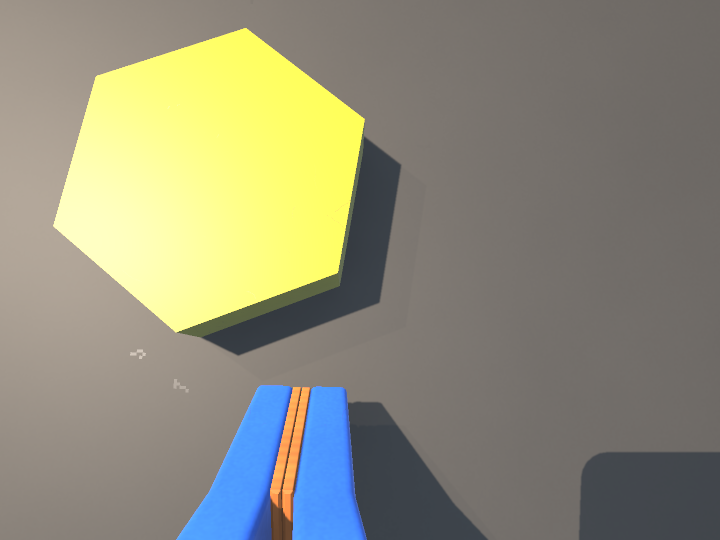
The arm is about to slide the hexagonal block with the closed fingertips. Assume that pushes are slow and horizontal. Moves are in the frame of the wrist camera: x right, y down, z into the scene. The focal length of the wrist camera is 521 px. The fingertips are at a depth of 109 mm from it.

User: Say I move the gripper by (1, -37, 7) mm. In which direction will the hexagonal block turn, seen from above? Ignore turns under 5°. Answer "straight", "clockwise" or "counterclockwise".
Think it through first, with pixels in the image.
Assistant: The push goes from (302, 425) to (310, 250).
In the image, it goes mostly up.
The center of mass is at (222, 185).
The push's line passes right of the center of mass.
Pushing up, right of the center of mass, turns it counterclockwise.
Answer: counterclockwise
